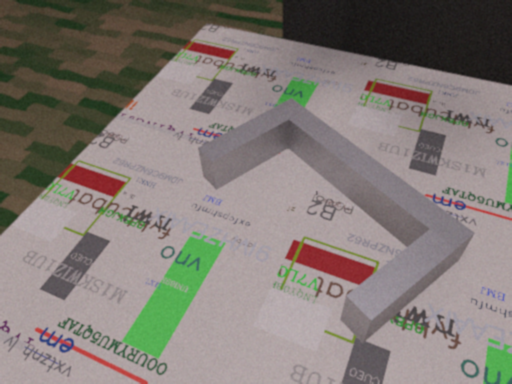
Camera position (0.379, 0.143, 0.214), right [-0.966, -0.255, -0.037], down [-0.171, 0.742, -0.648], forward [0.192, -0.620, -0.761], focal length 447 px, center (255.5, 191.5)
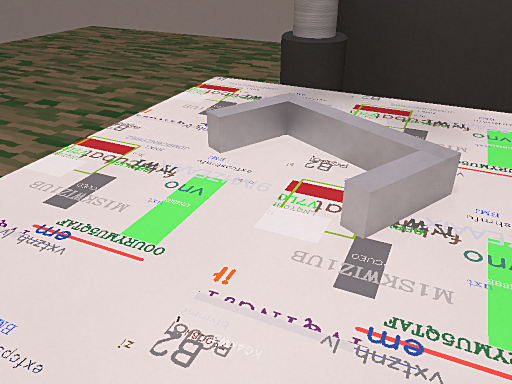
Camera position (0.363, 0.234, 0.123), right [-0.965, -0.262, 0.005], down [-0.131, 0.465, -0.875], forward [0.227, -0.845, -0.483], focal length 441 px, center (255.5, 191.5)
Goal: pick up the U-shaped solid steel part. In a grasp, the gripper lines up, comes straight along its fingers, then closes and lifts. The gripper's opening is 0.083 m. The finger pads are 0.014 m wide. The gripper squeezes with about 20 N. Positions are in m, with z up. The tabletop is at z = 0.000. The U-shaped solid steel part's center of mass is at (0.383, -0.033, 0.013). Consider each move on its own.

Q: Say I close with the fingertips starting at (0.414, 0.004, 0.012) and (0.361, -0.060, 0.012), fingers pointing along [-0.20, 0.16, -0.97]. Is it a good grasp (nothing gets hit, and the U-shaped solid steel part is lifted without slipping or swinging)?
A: Yes

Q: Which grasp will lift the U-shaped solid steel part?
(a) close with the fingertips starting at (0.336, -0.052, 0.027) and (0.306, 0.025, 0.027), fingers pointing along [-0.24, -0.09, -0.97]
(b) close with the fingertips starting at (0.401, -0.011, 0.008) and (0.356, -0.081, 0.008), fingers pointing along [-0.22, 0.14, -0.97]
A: (b)

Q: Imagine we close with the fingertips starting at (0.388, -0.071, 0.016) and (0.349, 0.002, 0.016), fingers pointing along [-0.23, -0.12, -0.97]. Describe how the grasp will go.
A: A finger hits the U-shaped solid steel part on the way in.

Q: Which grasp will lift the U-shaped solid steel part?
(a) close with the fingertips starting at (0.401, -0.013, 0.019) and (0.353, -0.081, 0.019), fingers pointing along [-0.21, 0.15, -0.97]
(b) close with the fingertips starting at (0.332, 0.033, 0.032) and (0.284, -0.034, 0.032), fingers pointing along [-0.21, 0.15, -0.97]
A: (a)

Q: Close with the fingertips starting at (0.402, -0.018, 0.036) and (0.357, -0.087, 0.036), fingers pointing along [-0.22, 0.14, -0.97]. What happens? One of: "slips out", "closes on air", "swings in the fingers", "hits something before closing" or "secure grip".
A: closes on air

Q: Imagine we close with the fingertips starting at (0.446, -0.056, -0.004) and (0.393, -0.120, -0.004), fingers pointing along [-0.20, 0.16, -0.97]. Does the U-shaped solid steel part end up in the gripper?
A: No.
